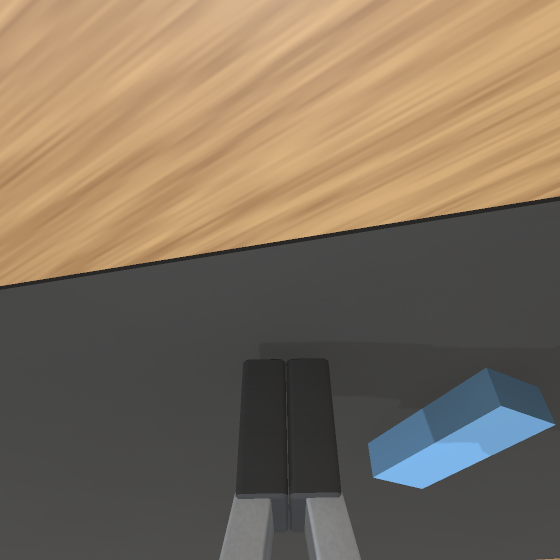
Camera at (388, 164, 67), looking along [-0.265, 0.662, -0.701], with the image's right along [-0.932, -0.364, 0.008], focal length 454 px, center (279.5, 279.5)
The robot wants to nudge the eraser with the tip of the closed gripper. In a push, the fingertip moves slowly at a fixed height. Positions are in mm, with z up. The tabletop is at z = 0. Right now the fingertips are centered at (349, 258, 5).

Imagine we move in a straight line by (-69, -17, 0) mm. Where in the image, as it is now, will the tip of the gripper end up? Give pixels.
(547, 400)

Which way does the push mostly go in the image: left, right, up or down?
right

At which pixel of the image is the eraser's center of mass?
(450, 435)

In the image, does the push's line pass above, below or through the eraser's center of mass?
Above it

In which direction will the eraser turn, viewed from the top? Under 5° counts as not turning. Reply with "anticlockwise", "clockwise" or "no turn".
clockwise

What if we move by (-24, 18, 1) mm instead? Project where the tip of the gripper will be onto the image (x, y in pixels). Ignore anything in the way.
(338, 431)

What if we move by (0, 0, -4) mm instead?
(285, 371)

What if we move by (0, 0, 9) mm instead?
(286, 416)
